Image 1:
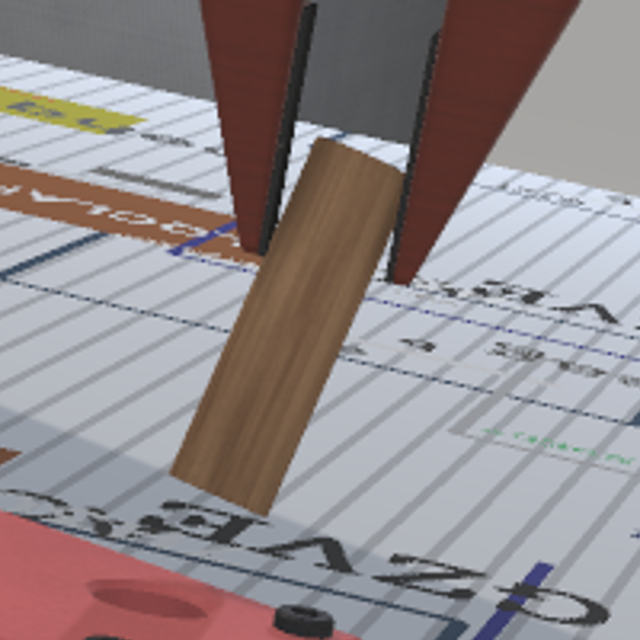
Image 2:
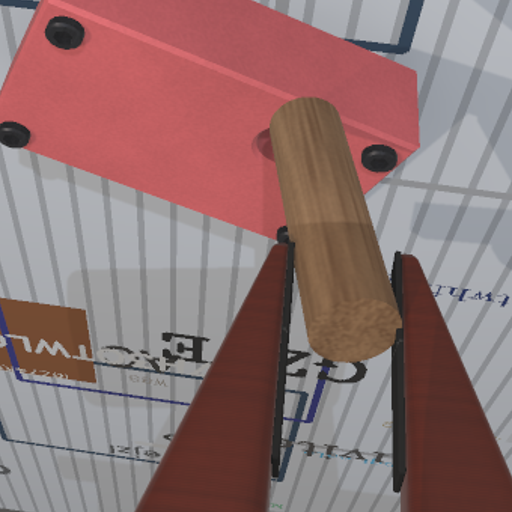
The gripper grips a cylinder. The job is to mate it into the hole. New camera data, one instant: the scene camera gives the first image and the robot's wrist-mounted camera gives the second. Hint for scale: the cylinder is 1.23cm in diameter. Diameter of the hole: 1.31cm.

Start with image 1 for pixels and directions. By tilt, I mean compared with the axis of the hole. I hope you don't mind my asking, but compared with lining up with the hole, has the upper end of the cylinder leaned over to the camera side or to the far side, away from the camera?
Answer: Far side
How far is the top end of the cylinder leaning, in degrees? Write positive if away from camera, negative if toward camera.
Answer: +12°
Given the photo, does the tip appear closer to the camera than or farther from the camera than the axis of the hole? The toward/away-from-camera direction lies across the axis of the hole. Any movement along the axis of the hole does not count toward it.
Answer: farther
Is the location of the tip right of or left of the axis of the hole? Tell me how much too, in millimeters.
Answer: right, 5 mm
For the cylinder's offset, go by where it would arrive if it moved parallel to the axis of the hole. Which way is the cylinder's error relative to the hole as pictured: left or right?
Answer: Right
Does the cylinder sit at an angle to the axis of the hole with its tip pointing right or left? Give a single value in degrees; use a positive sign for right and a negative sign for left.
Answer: -13
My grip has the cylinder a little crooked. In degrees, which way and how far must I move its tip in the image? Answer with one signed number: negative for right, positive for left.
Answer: -13°
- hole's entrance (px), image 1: x=151, y=598
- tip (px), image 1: x=217, y=496
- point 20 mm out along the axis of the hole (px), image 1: x=183, y=423
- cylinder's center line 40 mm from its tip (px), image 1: x=358, y=175
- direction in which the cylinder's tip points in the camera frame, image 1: [-0.40, 0.91, 0.03]
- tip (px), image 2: x=305, y=125
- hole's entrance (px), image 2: x=289, y=149
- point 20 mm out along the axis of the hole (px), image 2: x=281, y=241
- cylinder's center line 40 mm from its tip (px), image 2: x=351, y=317
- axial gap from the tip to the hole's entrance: 9 mm
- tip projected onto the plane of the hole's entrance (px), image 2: x=307, y=87
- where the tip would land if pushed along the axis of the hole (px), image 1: x=203, y=569
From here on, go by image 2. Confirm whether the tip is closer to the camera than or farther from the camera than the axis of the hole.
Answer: closer
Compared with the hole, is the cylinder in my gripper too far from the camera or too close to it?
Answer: It's too close to the camera.
